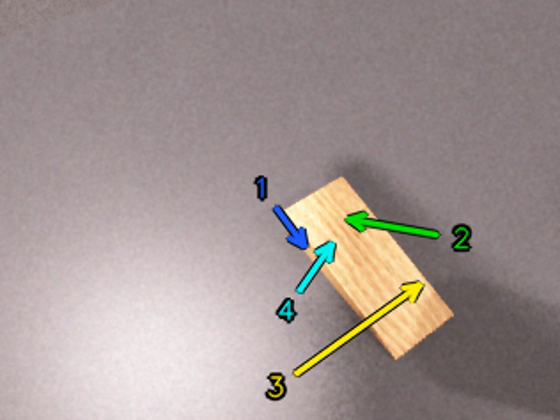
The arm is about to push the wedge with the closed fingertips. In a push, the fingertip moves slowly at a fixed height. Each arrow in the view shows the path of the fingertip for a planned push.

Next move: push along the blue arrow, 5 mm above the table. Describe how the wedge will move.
It slides, and turns counterclockwise by about 20° (seen from above).
